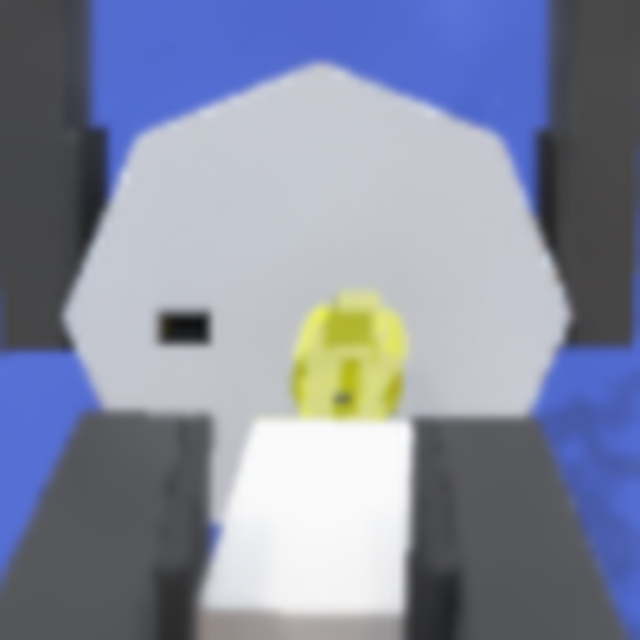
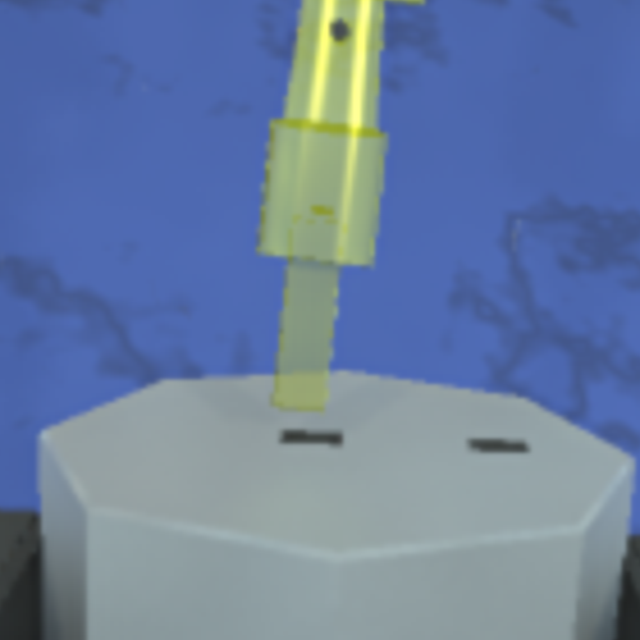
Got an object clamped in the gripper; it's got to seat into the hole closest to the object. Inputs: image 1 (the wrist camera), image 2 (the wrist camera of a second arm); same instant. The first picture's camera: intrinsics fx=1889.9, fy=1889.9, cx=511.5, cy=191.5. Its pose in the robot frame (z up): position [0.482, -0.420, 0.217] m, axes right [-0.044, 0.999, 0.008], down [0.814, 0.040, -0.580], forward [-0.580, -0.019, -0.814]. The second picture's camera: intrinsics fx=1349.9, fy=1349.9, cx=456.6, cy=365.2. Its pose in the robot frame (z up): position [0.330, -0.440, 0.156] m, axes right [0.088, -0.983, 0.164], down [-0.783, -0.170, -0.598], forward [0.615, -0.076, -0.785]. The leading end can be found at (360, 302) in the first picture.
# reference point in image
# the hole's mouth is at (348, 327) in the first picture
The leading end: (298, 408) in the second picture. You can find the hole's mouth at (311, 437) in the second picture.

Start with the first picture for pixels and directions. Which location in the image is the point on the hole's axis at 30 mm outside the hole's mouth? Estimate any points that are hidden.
(351, 376)
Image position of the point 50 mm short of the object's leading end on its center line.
(323, 530)
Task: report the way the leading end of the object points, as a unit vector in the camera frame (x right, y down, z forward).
[-0.03, -0.24, 0.97]
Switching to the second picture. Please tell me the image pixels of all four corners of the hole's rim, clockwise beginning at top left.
(284, 430), (340, 433), (339, 444), (281, 441)
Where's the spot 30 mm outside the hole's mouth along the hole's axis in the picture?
(328, 52)
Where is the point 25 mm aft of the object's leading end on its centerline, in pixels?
(334, 84)
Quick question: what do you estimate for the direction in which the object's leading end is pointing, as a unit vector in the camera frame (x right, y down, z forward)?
[-0.12, 0.99, 0.05]
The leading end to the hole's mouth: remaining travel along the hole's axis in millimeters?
3 mm
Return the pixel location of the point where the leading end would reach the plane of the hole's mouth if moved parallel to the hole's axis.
(296, 446)
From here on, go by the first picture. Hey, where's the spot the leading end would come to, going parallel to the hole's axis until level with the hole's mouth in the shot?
(359, 299)
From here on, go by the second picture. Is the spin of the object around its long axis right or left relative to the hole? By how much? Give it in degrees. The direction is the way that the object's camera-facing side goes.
Can't tell exactly from this view: somewhere between 23 degrees left and 12 degrees right. A closer look or another angle would help.
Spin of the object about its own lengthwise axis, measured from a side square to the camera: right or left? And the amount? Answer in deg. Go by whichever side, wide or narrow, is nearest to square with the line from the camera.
Unclear from this view: probably between 23 degrees left and 18 degrees right. A closer look or another angle would help.
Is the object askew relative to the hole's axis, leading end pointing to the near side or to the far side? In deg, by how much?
near side, 11 degrees
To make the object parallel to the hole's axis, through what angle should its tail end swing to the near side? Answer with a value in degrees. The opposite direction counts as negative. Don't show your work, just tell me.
11
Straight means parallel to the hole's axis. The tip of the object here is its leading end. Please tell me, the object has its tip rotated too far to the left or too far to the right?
Too far to the left.
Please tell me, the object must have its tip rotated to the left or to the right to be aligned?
To the right.
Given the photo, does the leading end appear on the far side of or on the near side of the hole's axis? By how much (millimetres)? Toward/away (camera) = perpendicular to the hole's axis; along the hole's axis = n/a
near side, 3 mm
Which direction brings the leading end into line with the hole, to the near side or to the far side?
far side
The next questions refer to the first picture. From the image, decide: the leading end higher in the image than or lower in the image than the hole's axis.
higher
